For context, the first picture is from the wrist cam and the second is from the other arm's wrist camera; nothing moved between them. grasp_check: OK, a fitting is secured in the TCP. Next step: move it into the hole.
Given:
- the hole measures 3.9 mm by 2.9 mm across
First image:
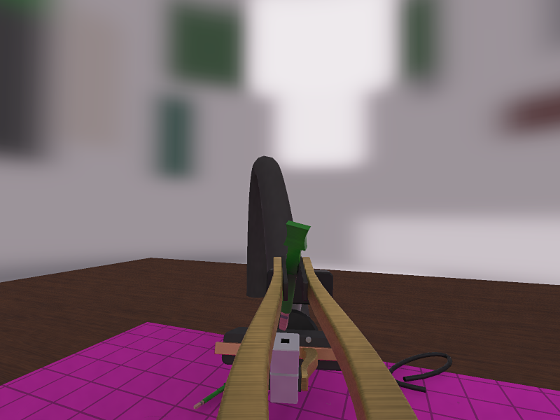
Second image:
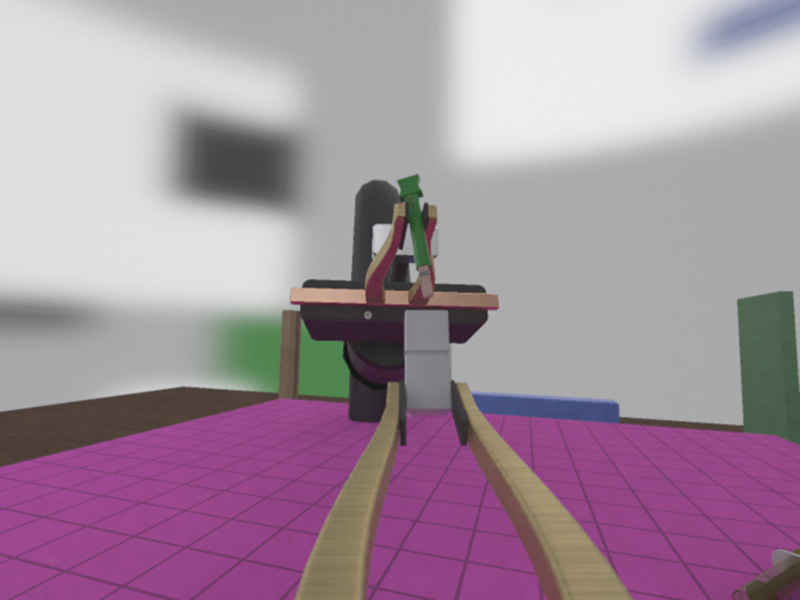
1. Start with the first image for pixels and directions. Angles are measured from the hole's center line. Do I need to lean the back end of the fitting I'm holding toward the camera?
No.

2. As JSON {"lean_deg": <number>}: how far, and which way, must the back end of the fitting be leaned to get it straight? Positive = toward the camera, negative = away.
{"lean_deg": -12}

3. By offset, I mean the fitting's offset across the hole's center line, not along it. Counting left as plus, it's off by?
1.3 mm

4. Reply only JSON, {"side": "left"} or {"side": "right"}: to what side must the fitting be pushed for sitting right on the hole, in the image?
{"side": "right"}

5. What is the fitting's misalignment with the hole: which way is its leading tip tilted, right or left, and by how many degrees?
Left, 6 degrees

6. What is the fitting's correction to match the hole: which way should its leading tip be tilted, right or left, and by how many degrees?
Right, 6 degrees
